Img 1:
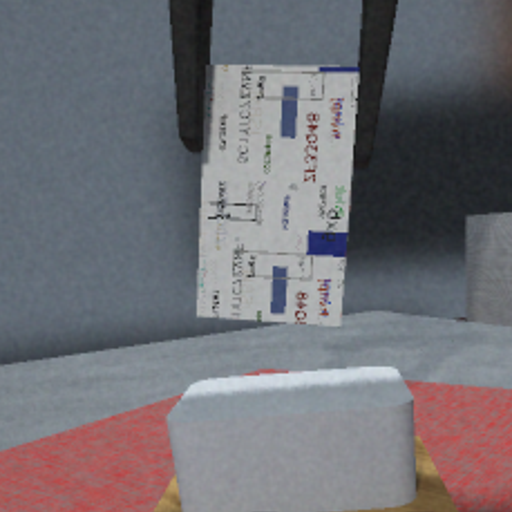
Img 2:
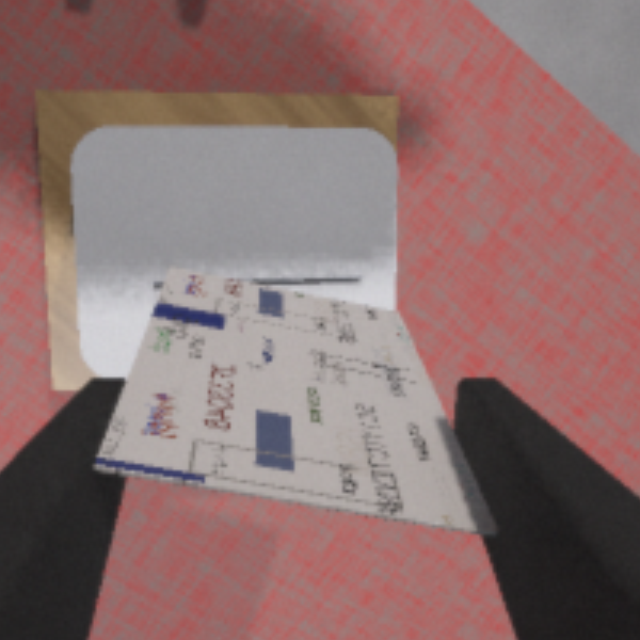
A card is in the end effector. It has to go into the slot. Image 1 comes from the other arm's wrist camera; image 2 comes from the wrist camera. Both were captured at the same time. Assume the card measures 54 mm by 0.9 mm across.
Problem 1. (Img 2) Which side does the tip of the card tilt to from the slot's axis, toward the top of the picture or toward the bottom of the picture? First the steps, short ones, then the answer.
Tip at [285, 291]
50 mm back along its center line: [293, 384]
If it were straight, that would be at [337, 335]
The difference has a component of 48.9 px toward the bottom of the picture
At about 5.68 px/mm, that's 48.9 / 5.68 = 8.6 mm
Its tail end leans asin(8.6 / 50) = 10° that way, so its tip points toward the top of the picture
=> Up
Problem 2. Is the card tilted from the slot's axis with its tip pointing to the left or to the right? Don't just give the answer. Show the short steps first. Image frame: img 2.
Tip at [285, 291]
50 mm back along its center line: [293, 384]
If it were straight, that would be at [337, 335]
The difference has a component of 42.9 px to the left
At about 5.71 px/mm, that's 42.9 / 5.71 = 7.5 mm
Its tail end leans asin(7.5 / 50) = 9° that way, so its tip points to the right
=> Right
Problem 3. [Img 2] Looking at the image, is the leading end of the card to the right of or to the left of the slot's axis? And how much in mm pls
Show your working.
Tip at [285, 291], slot at [260, 283]
Gap along the axis ≈ 24.8 mm
Pushed straight in, it lands at [269, 276]
Its miss has a component of 8.8 px to the right
Scale that way ≈ 3.8 px/mm
Offset = 8.8 / 3.8 = 2.3 mm
=> 2.3 mm right
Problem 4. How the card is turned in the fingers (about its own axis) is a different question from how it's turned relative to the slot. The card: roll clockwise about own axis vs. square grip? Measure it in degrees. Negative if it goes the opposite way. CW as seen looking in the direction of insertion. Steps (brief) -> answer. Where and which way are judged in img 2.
Across its tip, its midline runs from [175, 269] to [392, 312]
Square in the fingers, that would run from [174, 290] to [396, 291]
So it's rolled about 12° clockwise
=> 12
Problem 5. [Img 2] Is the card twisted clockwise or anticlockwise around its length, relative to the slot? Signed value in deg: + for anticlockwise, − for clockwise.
-12
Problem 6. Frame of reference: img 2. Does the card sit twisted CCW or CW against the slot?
It sits twisted 12° CW.
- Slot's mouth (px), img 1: [281, 386]
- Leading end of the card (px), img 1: [267, 321]
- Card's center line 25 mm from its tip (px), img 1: [271, 250]
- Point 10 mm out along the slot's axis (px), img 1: [278, 360]
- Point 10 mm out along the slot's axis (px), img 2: [266, 289]
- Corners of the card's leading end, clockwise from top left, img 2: [176, 267], [393, 310], [392, 314], [175, 271]
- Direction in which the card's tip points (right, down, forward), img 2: [-0.05, -0.34, 0.94]
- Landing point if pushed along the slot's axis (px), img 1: [274, 388]
